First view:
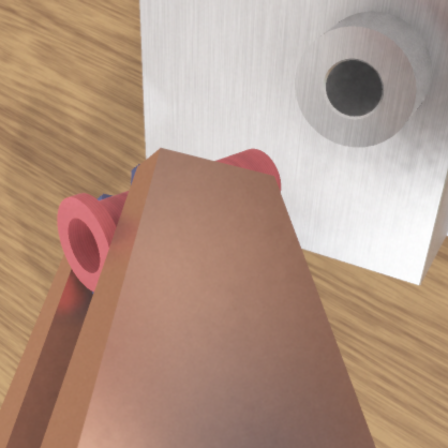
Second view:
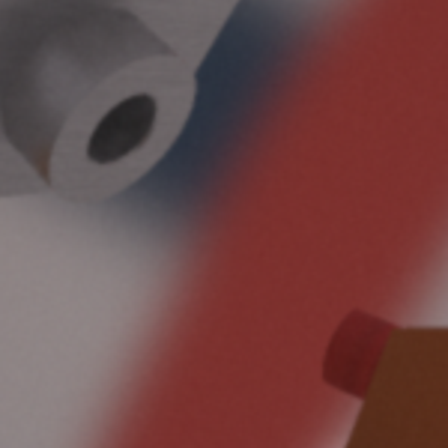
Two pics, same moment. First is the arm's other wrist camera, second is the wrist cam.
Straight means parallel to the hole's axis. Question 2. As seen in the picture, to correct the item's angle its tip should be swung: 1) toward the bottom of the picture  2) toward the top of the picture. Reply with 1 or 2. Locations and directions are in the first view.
2
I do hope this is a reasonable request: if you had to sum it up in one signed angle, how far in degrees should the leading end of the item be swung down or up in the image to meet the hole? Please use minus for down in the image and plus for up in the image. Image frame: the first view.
+2°
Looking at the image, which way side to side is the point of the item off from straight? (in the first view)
Right
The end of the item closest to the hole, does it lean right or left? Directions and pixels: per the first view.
It leans right.
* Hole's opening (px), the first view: (352, 89)
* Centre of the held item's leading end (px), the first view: (257, 179)
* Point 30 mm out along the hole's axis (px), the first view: (293, 146)
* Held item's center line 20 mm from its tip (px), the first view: (159, 216)
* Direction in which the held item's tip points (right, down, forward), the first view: [0.78, -0.33, 0.52]
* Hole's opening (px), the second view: (124, 131)
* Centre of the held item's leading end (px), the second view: (344, 346)
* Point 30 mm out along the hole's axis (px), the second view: (266, 272)
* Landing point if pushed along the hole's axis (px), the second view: (125, 131)
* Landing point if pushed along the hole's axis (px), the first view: (352, 88)
